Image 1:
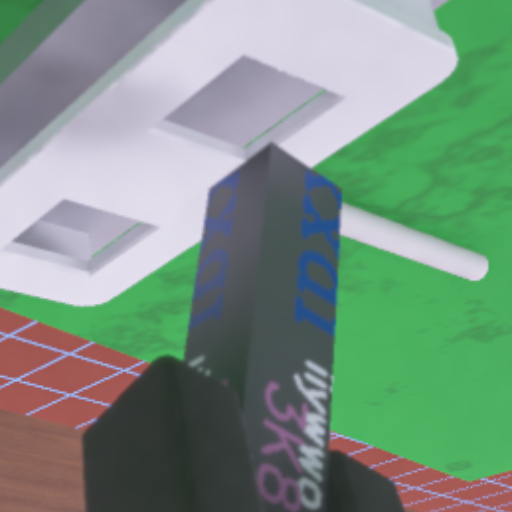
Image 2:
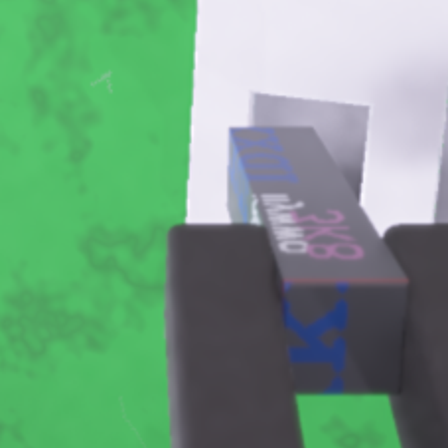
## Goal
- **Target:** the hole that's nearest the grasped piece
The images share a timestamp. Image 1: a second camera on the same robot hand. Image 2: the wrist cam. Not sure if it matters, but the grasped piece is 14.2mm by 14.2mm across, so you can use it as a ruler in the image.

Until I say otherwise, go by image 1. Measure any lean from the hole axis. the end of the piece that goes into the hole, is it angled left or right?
right
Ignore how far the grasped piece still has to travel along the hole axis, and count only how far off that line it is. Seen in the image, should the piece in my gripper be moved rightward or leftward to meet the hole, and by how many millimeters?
Leftward, 2.1 mm
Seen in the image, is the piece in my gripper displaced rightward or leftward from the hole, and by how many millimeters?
Rightward, 2.1 mm
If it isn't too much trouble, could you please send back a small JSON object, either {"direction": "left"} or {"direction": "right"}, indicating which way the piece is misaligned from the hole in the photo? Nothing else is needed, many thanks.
{"direction": "right"}
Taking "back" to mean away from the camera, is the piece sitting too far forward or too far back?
too far back
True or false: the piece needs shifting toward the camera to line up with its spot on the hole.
True
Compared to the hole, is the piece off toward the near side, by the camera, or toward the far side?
Toward the far side, 3.9 mm.
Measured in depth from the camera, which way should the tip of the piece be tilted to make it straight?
Toward the camera
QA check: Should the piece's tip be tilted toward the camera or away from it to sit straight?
The tip should be tilted 15° toward the camera.
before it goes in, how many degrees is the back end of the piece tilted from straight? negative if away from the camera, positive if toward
+15°
